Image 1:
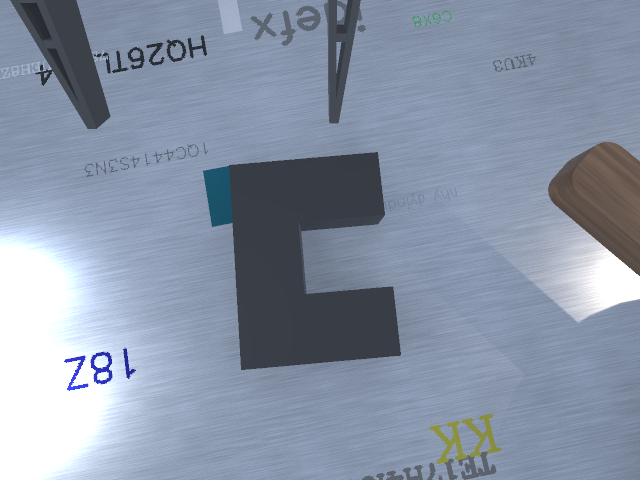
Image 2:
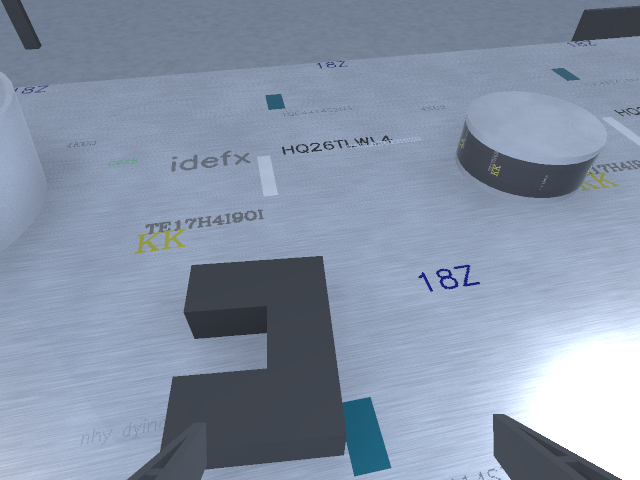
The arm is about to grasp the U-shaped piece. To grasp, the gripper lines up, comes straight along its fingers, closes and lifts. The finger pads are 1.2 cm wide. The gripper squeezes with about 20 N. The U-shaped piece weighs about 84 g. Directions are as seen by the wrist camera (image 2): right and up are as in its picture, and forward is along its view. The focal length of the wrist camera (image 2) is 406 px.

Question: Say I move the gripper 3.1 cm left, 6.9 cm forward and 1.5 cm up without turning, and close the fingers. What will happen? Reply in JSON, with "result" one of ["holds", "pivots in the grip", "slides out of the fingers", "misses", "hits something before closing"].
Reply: {"result": "holds"}

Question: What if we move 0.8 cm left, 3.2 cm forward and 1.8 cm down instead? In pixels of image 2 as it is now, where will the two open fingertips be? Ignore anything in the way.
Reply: [208, 449] and [434, 442]
